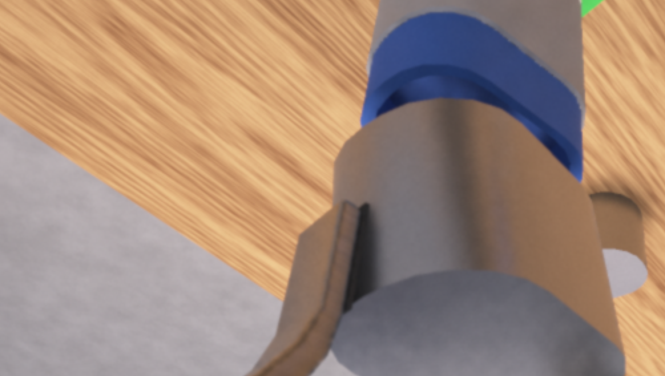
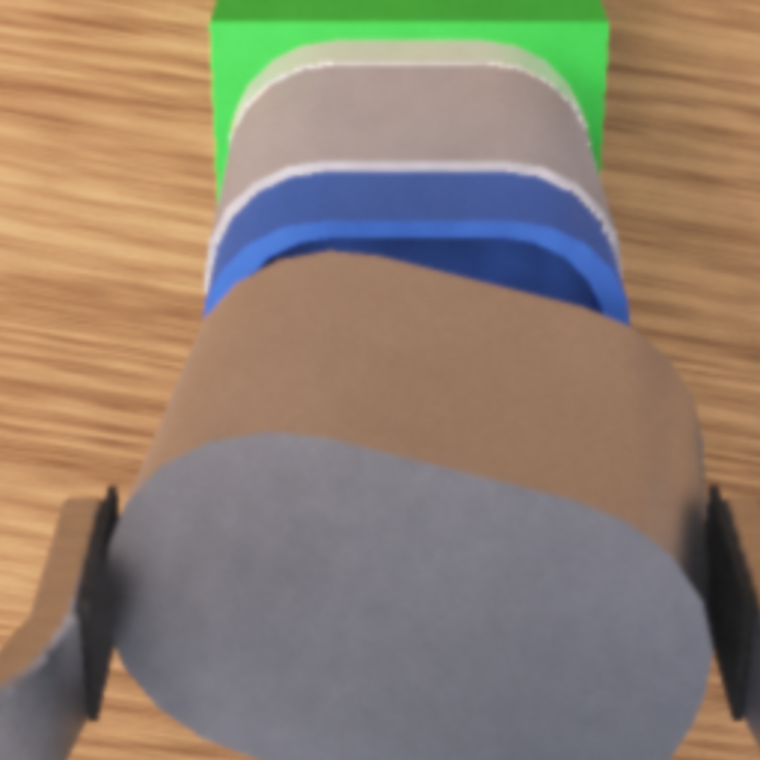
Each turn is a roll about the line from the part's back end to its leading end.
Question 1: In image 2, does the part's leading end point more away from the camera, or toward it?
away

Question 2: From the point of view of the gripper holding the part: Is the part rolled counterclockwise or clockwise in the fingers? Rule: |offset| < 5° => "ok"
clockwise

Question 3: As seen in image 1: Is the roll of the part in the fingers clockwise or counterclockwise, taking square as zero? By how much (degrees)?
clockwise, 12.2°
